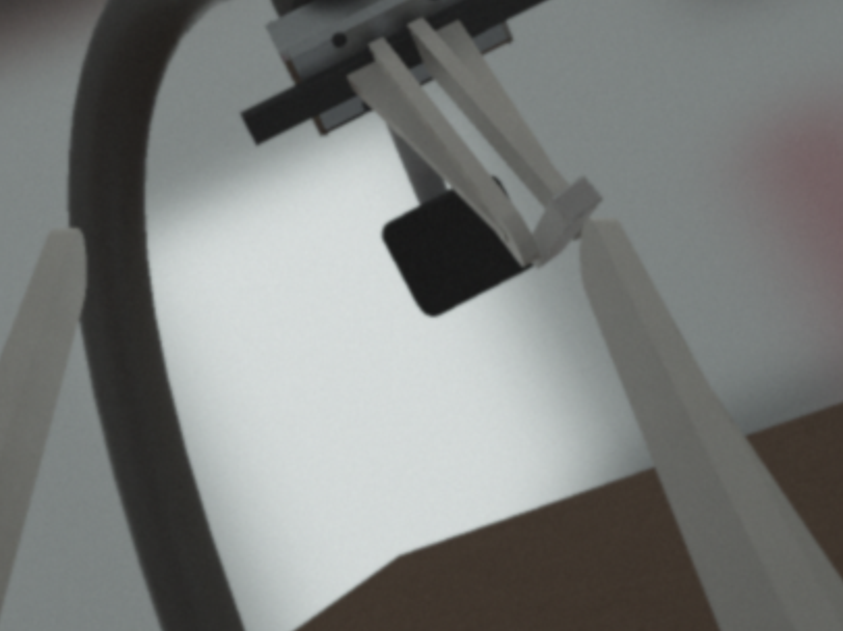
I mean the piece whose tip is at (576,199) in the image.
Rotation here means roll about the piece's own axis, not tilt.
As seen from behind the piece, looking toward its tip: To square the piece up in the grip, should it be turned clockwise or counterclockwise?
Counterclockwise
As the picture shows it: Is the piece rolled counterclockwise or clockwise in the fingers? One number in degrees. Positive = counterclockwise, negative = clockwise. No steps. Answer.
10
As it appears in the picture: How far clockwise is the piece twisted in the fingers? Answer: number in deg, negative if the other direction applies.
-10
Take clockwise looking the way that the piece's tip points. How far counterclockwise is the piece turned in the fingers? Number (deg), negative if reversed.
-10
